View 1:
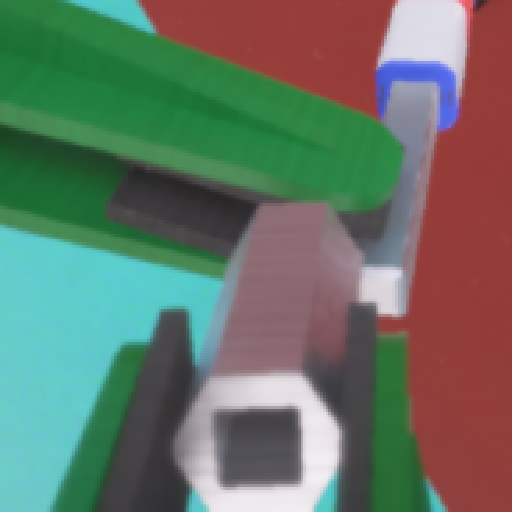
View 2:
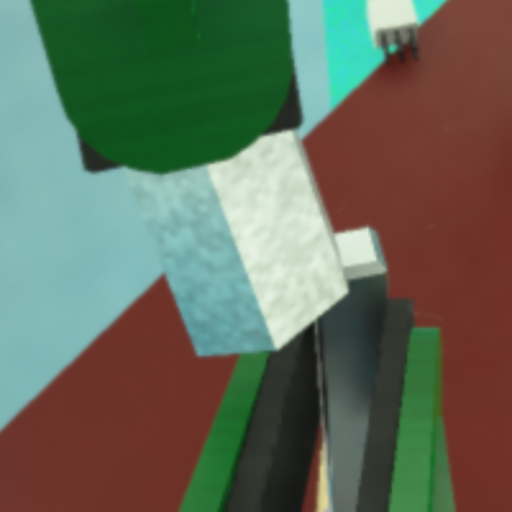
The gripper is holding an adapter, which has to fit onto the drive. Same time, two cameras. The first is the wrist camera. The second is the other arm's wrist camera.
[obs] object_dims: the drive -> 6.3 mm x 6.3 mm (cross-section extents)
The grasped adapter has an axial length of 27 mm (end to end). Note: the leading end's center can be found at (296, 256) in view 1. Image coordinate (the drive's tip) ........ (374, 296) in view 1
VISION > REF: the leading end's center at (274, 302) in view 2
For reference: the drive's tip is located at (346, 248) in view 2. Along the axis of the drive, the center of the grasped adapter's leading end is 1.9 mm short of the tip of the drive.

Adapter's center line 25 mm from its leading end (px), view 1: (261, 432)
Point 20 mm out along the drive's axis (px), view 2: (334, 47)
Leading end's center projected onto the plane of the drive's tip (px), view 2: (276, 322)
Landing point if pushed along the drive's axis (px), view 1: (301, 242)

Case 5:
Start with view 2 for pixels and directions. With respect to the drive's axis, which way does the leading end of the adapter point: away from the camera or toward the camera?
Toward

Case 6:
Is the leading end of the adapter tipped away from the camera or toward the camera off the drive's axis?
Toward

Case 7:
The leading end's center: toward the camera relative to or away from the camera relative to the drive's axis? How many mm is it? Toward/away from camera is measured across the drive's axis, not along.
Toward, 8 mm

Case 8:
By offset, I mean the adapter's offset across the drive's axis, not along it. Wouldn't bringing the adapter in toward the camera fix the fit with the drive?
No

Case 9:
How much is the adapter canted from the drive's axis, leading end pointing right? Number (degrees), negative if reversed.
14

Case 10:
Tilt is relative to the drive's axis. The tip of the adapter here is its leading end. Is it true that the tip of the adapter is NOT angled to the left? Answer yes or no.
yes

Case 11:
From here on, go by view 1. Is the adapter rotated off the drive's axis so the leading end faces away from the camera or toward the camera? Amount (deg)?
Away, 15 degrees

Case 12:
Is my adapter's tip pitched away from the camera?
Yes.
